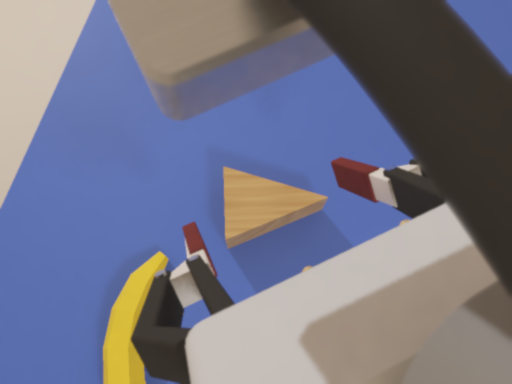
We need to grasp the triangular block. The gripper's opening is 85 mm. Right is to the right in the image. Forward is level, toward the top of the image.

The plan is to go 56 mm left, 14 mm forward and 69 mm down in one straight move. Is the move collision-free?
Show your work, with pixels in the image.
Path of the gripper's tip: (269, 203) to (190, 215)
Height above the table: 88 mm to 19 mm
After 72 mm, a finger hits the triangular block at (269, 195).
Answer: No
